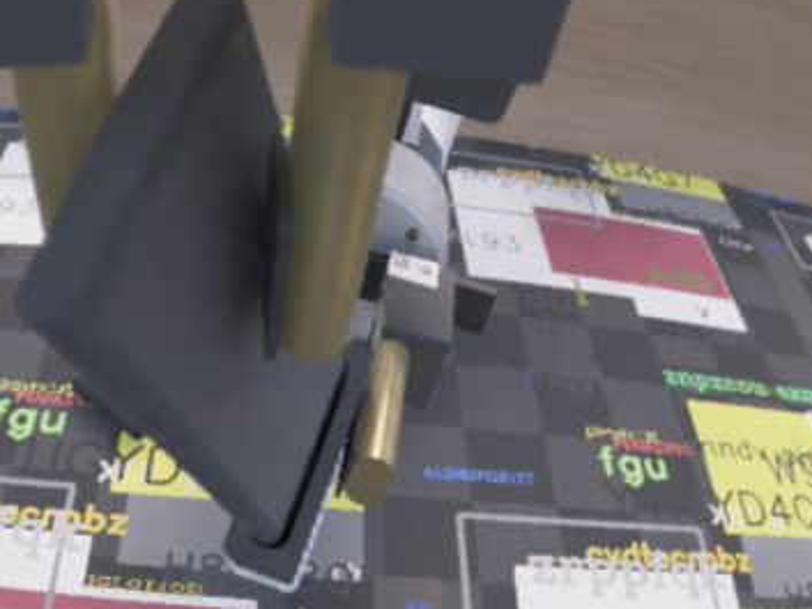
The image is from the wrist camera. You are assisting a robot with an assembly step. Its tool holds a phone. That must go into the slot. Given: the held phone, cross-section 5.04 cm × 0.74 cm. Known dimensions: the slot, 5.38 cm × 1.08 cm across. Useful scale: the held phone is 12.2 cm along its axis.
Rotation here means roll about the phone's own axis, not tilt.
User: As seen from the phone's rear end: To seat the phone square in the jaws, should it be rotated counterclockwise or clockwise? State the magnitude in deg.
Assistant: 22 degrees counterclockwise
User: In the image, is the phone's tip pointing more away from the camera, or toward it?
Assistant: away
